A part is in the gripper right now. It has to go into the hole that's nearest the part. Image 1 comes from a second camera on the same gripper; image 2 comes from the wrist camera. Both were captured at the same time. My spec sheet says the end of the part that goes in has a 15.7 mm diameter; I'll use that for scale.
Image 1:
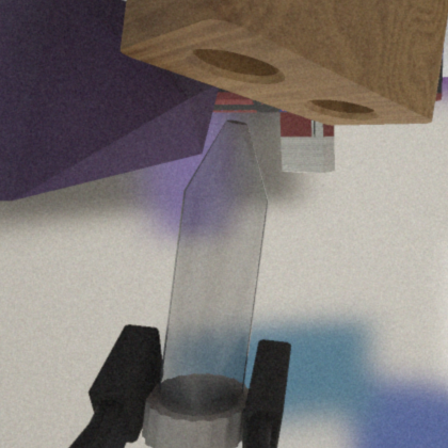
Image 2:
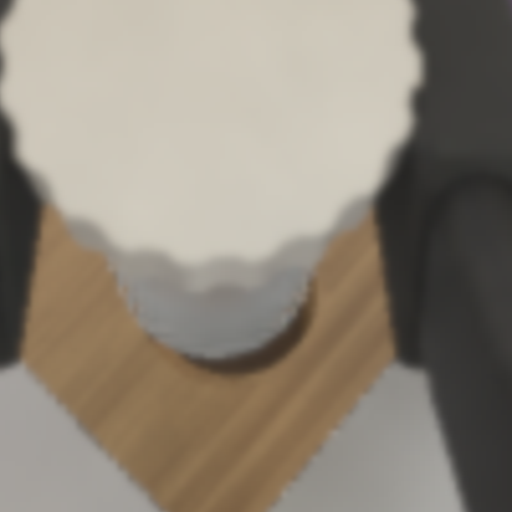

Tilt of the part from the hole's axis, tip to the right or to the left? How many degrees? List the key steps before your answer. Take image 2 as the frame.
Tip at [214, 285]
50 mm back along its center line: [210, 112]
If it were straight, that would be at [216, 111]
The difference has a component of 6.1 px to the left
At about 18.85 px/mm, that's 6.1 / 18.85 = 0.3 mm
Its back end leans asin(0.3 / 50) = 0° that way
Answer: 0°
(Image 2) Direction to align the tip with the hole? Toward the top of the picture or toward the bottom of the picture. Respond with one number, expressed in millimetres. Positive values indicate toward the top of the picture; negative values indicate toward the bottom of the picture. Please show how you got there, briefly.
Tip at [214, 285], hole at [233, 284]
Gap along the axis ≈ 10.5 mm
Pushed straight in, it lands at [214, 305]
Its miss has a component of 20.9 px toward the bottom of the picture
Scale that way ≈ 10.8 px/mm
Offset = 20.9 / 10.8 = 1.9 mm
Answer: +1.9
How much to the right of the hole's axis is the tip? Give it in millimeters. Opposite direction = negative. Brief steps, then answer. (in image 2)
Tip at [214, 285], hole at [233, 284]
Gap along the axis ≈ 10.5 mm
Pushed straight in, it lands at [214, 305]
Its miss has a component of 19.4 px to the left
Scale that way ≈ 10.47 px/mm
Offset = 19.4 / 10.47 = 1.9 mm
Answer: -1.9
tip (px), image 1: [236, 122]
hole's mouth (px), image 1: [236, 68]
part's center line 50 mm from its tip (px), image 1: [203, 380]
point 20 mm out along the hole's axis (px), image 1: [222, 171]
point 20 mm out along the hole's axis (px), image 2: [237, 239]
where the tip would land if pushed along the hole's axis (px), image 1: [244, 66]
